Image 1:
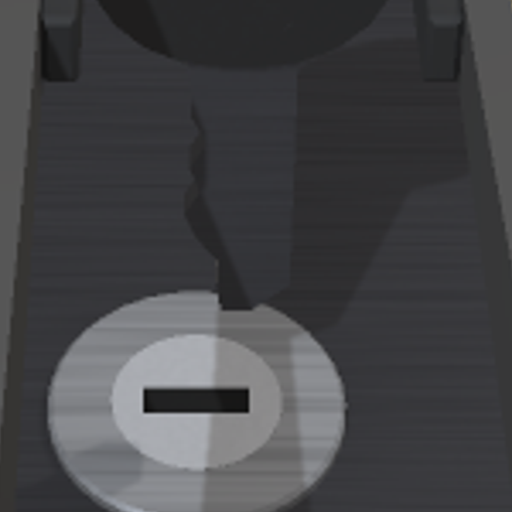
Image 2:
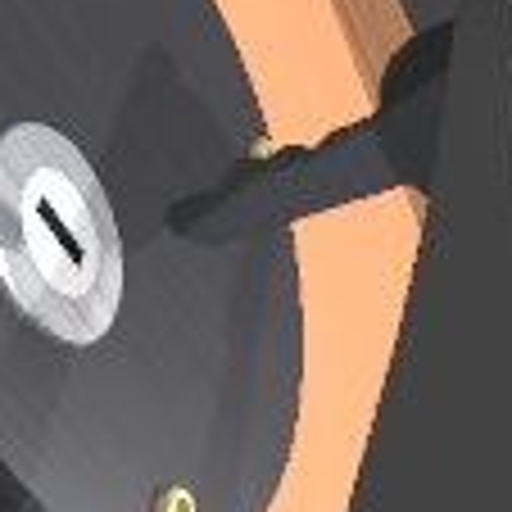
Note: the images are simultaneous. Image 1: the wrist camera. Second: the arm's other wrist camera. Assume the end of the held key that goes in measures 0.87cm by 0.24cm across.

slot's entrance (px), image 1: [196, 400]
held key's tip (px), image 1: [235, 299]
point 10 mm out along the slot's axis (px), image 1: [197, 321]
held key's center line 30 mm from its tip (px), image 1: [241, 17]
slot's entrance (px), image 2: [60, 232]
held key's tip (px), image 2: [171, 220]
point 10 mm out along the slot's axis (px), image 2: [139, 208]
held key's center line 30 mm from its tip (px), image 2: [420, 138]
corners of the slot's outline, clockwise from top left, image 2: [42, 194], [84, 252], [78, 269], [35, 210]
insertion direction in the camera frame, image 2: [-0.93, 0.28, 0.25]
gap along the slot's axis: 12.2 mm
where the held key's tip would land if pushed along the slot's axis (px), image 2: [76, 249]
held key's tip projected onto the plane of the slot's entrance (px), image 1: [233, 395]

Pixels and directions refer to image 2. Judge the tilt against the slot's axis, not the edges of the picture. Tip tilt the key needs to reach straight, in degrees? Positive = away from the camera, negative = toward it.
+2°

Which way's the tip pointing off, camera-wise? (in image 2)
Toward the camera.

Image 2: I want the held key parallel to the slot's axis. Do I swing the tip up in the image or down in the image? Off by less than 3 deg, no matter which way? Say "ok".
ok

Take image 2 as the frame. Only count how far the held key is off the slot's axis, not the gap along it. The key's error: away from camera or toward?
Away from the camera.

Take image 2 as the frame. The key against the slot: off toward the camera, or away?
away
